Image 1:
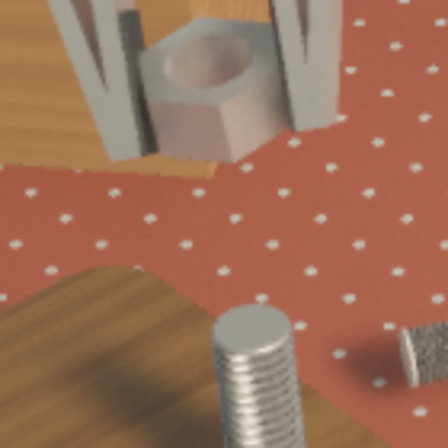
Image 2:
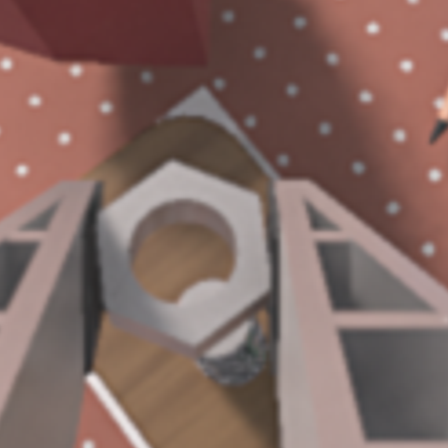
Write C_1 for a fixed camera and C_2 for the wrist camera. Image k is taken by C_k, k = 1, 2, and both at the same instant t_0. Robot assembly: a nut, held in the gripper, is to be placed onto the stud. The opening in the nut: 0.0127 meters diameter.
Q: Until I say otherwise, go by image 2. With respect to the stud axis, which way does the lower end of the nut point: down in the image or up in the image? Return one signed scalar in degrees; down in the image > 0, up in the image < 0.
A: 1
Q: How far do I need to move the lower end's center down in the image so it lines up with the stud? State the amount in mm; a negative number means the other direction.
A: -0.6
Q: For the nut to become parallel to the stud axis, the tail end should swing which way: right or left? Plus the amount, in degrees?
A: Left, 6°
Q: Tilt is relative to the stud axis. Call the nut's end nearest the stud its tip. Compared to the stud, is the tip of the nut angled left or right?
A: Left.
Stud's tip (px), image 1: (251, 327)
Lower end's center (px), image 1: (223, 119)
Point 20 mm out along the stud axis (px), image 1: (237, 215)
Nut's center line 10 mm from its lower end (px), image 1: (209, 62)
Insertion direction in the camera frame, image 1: [0.09, 0.86, 0.50]
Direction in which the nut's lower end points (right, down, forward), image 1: [0.19, 0.84, 0.51]
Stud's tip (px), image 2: (212, 318)
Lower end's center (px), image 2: (185, 271)
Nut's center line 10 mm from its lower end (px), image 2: (183, 251)
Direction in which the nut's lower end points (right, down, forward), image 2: [0.00, 0.37, 0.93]
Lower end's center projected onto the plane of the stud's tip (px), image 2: (215, 322)
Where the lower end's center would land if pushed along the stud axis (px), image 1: (248, 325)
